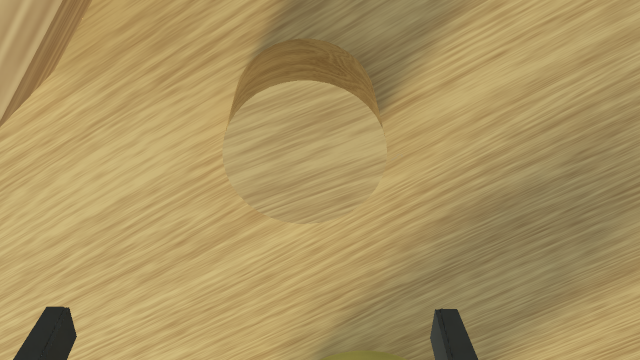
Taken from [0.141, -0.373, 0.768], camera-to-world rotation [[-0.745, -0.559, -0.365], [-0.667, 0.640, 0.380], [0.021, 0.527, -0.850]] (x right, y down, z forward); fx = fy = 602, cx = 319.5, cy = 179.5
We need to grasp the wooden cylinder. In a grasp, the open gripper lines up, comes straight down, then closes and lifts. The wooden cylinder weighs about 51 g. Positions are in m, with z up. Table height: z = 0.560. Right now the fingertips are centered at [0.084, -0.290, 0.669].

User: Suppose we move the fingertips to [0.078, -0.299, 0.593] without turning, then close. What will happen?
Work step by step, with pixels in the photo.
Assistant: Open fingertips: [178, 148] and [423, 151]
Their height above the table: 0.033 m
Way in: clear.
The fingers overlap it by 0.005 m from their tips.
Width at the pads: 0.052 m
Once gripped, the pads press on it head-on.
Weight: about 51 g
Center of mass: [305, 130], 0.000 m horizontally from the middle of where it's gripped
The pads can hold that.
Answer: It's held firmly, and lifts cleanly.
